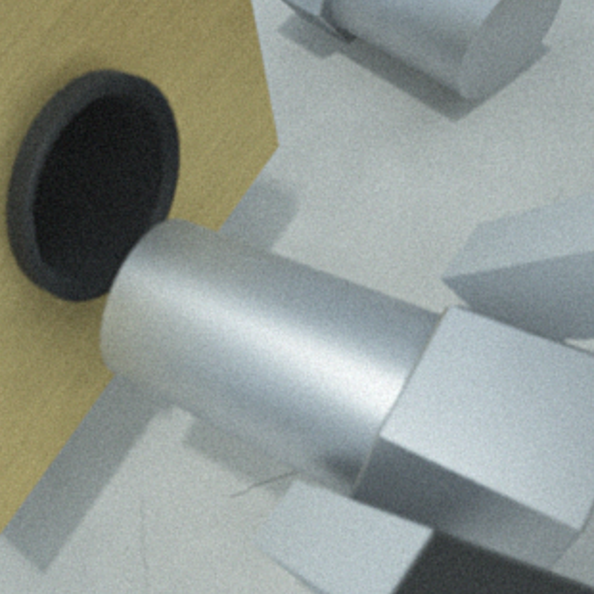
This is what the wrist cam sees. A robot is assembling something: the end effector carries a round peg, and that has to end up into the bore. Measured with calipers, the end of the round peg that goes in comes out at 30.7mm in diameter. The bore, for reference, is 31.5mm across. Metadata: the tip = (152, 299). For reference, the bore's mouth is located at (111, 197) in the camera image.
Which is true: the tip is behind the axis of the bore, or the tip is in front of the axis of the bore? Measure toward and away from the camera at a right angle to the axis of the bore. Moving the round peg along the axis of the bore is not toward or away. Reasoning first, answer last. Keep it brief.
Tip at (152, 299), bore at (111, 197)
Gap along the axis ≈ 5.8 mm
Pushed straight in, it lands at (128, 287)
Its miss has a component of 51.9 px away from the viewer
Scale that way ≈ 3.28 px/mm
Offset = 51.9 / 3.28 = 15.8 mm
=> Behind
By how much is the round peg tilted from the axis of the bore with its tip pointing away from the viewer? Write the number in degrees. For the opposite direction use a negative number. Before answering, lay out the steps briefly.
Tip at (152, 299)
50 mm back along its center line: (429, 424)
If it were straight, that would be at (422, 432)
The difference has a component of 3.9 px away from the viewer
At about 0.92 px/mm, that's 3.9 / 0.92 = 4.2 mm
Its back end leans asin(4.2 / 50) = 5° that way, so its tip points toward the viewer
=> -5
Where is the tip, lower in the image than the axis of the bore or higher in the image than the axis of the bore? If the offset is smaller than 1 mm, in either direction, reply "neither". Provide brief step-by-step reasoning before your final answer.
Tip at (152, 299), bore at (111, 197)
Gap along the axis ≈ 5.8 mm
Pushed straight in, it lands at (128, 287)
Its miss has a component of 75.0 px toward the bottom of the picture
Scale that way ≈ 5.73 px/mm
Offset = 75.0 / 5.73 = 13.1 mm
=> Lower
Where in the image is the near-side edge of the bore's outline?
(52, 164)
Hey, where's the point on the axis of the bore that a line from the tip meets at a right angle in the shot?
(138, 208)
